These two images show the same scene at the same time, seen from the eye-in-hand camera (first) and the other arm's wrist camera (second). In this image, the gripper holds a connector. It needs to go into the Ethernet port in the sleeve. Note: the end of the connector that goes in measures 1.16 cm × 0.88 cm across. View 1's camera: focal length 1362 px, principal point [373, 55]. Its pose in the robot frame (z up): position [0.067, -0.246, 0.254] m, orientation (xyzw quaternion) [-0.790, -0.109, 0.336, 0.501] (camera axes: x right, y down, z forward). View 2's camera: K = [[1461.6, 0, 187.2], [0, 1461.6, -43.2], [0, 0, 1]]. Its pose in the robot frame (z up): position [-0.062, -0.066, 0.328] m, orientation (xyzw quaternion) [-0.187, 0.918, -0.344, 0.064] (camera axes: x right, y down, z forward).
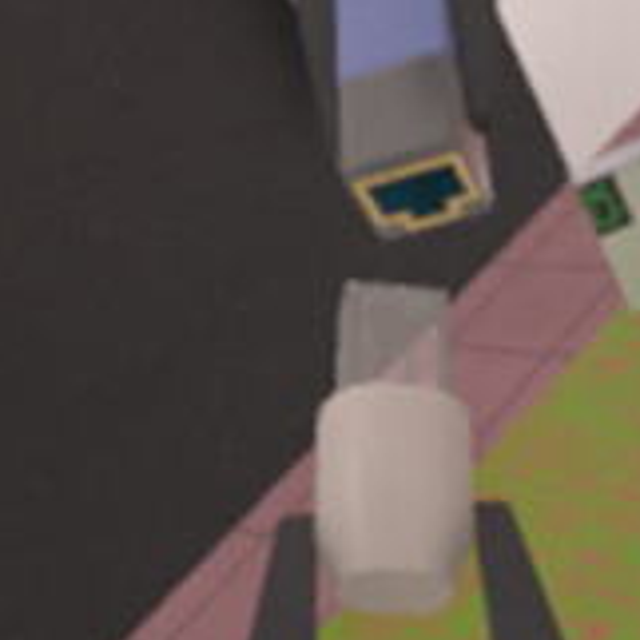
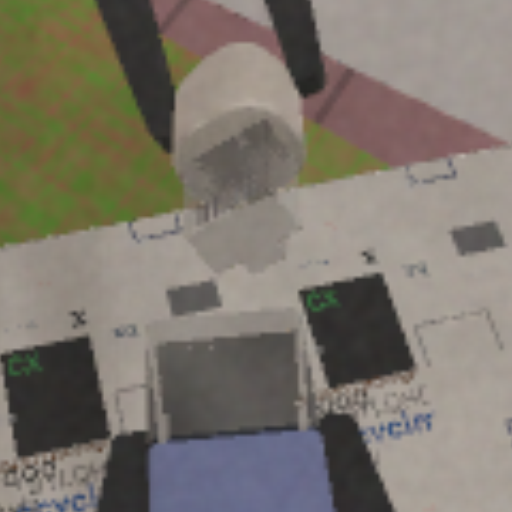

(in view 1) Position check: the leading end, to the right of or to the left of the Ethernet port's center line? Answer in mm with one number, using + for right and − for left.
-3.8
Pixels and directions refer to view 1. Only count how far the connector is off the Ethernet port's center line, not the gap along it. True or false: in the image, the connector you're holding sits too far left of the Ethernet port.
True
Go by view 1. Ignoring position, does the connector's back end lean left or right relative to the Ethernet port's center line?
Left
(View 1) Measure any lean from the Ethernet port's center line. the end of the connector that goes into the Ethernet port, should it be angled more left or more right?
left
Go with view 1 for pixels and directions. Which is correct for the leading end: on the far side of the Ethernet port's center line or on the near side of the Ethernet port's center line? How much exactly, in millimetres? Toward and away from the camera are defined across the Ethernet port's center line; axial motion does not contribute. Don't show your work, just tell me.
Near side, 2.1 mm
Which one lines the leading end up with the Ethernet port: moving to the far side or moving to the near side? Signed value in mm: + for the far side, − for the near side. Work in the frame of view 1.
2.1
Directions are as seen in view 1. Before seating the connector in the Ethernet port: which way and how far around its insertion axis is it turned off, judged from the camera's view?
clockwise 29.6°
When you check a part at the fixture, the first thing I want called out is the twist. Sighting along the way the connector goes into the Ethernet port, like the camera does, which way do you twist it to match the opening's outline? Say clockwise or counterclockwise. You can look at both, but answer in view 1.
counterclockwise
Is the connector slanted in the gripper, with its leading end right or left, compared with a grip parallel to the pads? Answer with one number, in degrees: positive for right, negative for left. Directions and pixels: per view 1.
3.4
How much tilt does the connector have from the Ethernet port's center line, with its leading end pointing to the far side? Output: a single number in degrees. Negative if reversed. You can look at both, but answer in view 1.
-0.7
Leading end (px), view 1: [393, 302]
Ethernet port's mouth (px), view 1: [417, 190]
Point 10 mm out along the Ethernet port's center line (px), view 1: [422, 252]
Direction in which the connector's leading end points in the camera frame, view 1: [0.01, -0.69, 0.72]
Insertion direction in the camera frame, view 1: [-0.04, -0.68, 0.73]
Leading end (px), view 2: [242, 233]
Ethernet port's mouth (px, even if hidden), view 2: [228, 372]
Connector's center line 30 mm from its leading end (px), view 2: [236, 94]
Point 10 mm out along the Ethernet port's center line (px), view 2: [222, 308]
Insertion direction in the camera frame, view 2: [0.04, 0.42, -0.91]
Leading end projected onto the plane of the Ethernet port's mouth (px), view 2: [255, 344]
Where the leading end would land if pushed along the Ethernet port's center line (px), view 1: [386, 181]
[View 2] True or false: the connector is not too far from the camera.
True
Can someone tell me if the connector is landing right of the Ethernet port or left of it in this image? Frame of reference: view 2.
It's landing right of it.
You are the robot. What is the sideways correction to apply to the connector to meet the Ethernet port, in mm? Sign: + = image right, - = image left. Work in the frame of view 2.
-3.0 mm
